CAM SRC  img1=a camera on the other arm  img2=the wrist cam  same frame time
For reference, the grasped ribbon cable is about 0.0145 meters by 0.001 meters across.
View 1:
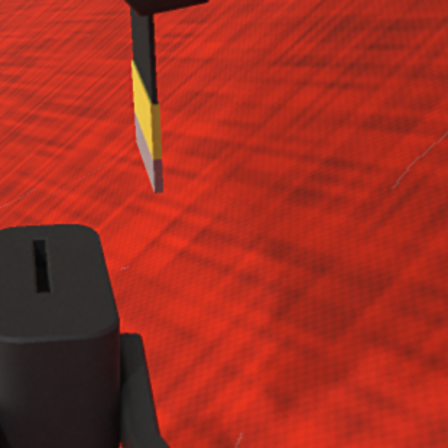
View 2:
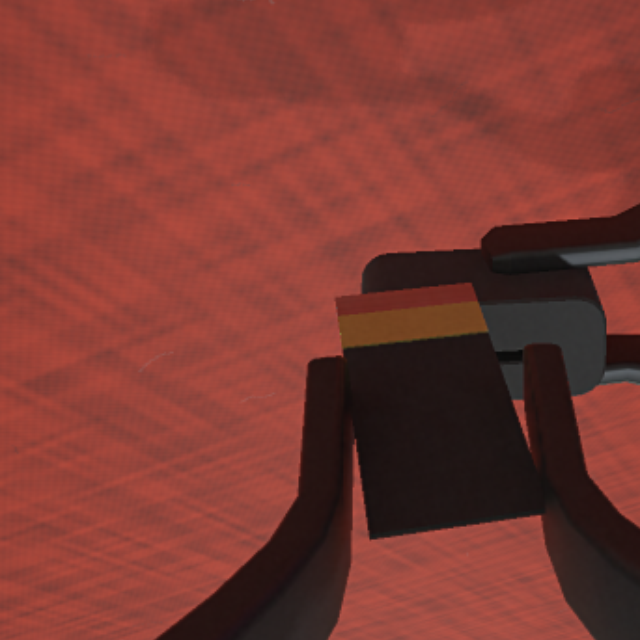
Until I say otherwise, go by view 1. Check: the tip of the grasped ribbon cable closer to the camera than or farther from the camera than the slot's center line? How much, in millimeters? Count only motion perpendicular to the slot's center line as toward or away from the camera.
Farther, 7.0 mm

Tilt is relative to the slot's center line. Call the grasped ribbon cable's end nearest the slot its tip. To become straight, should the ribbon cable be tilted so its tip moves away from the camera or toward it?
It should be tilted so its tip moves toward the camera.

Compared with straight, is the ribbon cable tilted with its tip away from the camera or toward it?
It's tilted with its tip away from the camera.

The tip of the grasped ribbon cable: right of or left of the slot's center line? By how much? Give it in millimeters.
Right, 12.9 mm

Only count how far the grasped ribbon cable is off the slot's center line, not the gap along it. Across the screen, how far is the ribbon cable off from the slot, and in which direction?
12.9 mm to the right

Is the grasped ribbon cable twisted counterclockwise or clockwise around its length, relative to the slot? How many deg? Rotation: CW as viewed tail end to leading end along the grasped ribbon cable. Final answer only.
0°

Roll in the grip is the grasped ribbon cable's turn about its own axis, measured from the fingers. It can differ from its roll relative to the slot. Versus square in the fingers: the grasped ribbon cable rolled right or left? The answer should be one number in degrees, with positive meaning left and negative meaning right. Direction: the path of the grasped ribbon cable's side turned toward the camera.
0

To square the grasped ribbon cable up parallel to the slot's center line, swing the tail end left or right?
Right

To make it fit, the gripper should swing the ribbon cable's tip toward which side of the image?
Left
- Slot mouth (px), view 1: [41, 262]
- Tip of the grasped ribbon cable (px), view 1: [149, 165]
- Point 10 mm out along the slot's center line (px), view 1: [35, 179]
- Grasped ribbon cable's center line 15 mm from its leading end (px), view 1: [142, 34]
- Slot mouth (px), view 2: [460, 360]
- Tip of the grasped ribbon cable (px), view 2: [404, 293]
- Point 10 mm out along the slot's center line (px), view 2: [465, 402]
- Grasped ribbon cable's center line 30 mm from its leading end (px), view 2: [446, 466]
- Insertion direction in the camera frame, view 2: [-0.12, -0.52, 0.85]
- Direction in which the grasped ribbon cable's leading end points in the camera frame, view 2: [-0.22, -0.57, 0.79]
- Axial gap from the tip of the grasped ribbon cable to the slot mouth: 9.0 mm
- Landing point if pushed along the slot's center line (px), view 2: [403, 259]
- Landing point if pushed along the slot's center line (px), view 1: [148, 236]

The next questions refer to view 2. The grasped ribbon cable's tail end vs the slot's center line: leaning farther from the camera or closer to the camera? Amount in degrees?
Farther, 4°

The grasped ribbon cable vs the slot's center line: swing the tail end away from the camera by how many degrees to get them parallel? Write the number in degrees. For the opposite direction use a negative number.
-4

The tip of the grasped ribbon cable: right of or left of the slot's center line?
Left

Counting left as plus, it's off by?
5.9 mm
